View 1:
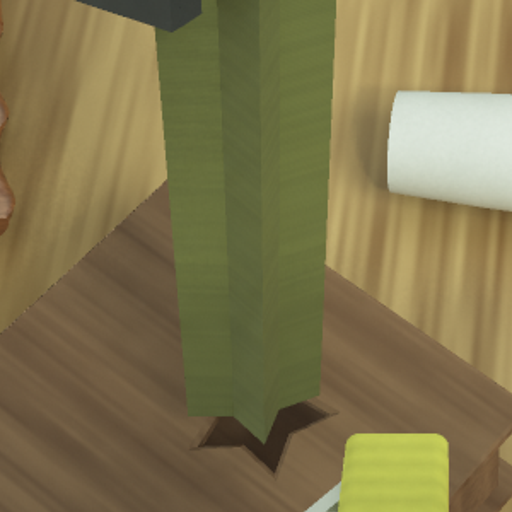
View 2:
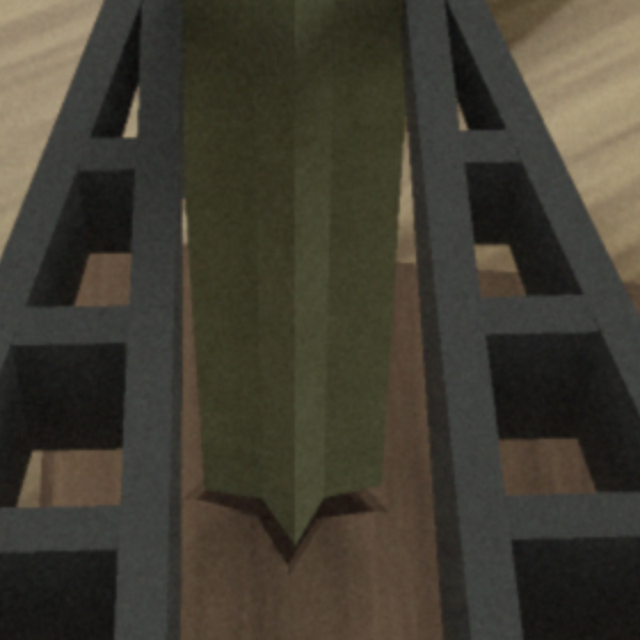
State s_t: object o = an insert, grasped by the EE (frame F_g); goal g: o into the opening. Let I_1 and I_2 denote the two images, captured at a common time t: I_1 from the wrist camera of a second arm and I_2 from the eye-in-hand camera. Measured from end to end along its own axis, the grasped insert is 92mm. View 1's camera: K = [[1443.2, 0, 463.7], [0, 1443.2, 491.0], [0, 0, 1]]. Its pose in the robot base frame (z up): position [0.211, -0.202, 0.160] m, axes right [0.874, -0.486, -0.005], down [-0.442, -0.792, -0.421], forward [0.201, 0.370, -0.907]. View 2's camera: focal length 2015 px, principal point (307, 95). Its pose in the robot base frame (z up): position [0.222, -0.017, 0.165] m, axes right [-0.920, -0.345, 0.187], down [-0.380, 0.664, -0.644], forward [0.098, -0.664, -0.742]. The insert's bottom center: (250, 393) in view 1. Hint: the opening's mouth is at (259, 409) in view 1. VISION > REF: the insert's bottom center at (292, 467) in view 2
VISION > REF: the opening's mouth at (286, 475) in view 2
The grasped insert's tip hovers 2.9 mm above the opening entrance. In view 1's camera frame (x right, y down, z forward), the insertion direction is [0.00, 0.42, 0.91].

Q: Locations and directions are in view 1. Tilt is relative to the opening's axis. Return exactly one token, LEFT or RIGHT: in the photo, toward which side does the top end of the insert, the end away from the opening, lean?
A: RIGHT

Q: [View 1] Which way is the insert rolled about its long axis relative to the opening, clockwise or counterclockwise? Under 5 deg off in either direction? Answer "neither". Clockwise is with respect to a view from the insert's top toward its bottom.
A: neither

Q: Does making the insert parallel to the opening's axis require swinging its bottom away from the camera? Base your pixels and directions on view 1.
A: Yes

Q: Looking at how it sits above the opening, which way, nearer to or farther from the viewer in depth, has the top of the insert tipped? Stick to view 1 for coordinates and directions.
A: Away from the viewer

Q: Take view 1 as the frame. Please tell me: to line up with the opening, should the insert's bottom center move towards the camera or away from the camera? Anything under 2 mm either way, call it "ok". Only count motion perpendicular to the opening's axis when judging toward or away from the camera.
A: ok
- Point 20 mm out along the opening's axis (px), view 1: (234, 323)
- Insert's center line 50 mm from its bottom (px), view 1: (242, 68)
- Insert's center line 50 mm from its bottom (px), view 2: (291, 112)
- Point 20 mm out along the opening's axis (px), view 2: (328, 356)
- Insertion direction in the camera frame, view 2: [-0.19, 0.64, 0.74]
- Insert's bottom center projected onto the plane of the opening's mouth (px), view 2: (286, 484)
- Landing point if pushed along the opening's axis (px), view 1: (253, 405)

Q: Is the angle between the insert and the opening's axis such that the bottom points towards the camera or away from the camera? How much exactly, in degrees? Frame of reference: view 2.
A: Away, 3 deg

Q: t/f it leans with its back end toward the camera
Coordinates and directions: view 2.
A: true
